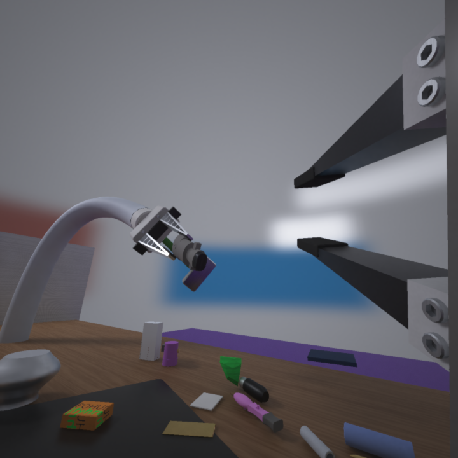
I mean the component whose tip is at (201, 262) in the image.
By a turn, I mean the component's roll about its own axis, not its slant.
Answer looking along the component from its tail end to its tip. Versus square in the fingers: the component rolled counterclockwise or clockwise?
clockwise

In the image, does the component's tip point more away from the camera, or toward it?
toward
